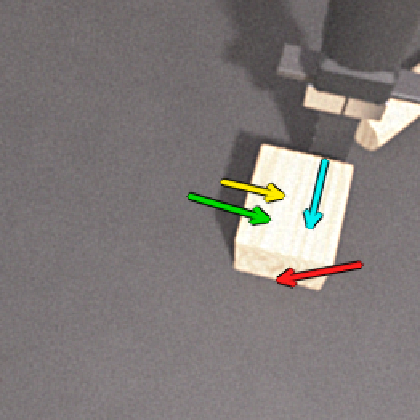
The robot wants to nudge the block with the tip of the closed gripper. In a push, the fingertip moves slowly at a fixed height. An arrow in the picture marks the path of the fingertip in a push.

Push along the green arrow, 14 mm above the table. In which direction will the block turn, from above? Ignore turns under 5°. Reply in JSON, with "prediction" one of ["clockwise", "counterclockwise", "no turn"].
{"prediction": "no turn"}

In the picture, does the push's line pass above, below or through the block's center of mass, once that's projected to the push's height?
Through it

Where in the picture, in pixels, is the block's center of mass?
(291, 219)

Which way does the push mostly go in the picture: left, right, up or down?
right

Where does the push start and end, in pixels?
From (190, 196) to (266, 219)
